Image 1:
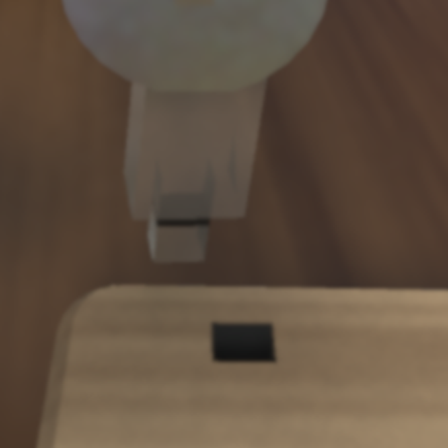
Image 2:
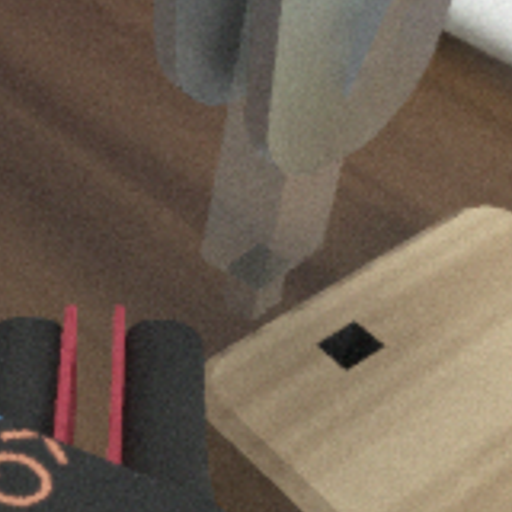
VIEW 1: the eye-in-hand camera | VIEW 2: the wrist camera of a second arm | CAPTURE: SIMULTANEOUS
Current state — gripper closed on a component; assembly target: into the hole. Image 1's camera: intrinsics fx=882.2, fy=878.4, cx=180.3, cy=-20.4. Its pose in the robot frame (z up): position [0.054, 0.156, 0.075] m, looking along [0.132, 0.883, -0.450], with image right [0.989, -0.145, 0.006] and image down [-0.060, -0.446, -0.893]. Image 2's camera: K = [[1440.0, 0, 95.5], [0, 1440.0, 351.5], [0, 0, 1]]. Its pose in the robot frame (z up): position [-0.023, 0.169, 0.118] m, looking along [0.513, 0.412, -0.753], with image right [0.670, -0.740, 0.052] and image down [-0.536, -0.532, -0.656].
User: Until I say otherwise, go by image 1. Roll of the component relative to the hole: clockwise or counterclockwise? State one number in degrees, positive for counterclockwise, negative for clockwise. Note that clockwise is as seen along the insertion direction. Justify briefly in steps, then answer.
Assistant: Across its lower end, its midline runs from [150, 250] to [200, 248]
Matched to the hole, that would run from [150, 247] to [200, 251]
So it's rolled about 10° counterclockwise
So: 10
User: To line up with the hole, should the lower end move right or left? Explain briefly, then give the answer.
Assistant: Lower end at [175, 249], hole at [243, 342]
Gap along the axis ≈ 2.6 mm
Pushed straight in, it lands at [175, 269]
Its miss has a component of 69.6 px left
Scale that way ≈ 10.75 px/mm
Offset = 69.6 / 10.75 = 6.5 mm
So: Right
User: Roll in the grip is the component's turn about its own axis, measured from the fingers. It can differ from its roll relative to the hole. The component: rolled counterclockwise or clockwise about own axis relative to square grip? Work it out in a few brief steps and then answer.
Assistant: Across its lower end, its midline runs from [150, 250] to [200, 248]
Square in the fingers, that would run from [150, 247] to [200, 251]
So it's rolled about 10° counterclockwise
So: Counterclockwise
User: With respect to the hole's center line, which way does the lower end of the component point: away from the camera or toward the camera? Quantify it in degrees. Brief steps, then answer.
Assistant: Lower end at [175, 249]
10 mm back along its center line: [186, 163]
If it were straight, that would be at [175, 167]
The difference has a component of 4.1 px away from the camera
At about 6.97 px/mm, that's 4.1 / 6.97 = 0.6 mm
Its upper end leans asin(0.6 / 10) = 3° that way, so its lower end points toward the camera
So: Toward, 3°
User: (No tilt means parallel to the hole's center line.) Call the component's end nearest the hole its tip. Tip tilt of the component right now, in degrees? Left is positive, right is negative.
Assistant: +5°
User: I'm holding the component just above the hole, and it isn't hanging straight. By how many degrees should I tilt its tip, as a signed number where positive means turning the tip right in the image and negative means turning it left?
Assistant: 5°
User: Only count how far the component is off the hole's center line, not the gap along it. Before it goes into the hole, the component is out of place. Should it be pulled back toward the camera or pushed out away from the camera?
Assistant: Pulled back
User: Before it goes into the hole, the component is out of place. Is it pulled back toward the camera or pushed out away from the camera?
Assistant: Pushed out
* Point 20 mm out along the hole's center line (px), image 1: [252, 162]
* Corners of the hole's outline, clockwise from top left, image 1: [211, 322], [272, 323], [276, 363], [211, 362]
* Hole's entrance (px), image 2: [350, 345]
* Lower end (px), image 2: [250, 303]
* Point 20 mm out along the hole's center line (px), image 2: [391, 198]
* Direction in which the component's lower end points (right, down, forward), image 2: [-0.09, 0.73, 0.68]
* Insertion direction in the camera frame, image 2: [-0.05, 0.66, 0.75]
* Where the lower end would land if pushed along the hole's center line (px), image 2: [247, 320]
